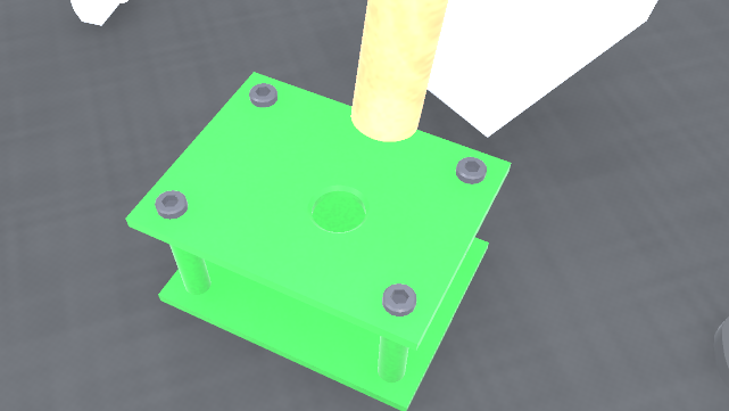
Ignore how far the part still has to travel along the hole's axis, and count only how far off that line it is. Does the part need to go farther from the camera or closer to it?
Farther from the camera, by 8 mm.
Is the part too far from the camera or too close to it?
Too close to the camera, by 8 mm.
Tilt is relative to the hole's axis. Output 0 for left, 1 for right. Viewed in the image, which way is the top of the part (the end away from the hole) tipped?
1
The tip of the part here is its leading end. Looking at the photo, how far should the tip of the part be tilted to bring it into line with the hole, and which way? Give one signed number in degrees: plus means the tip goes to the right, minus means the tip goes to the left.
6.8°
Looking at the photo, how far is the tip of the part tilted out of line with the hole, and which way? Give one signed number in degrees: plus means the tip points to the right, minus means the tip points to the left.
-6.8°
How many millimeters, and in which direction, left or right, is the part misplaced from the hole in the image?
6 mm, right
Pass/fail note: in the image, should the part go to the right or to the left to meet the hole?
To the left
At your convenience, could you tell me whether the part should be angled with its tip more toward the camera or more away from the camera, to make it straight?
Away
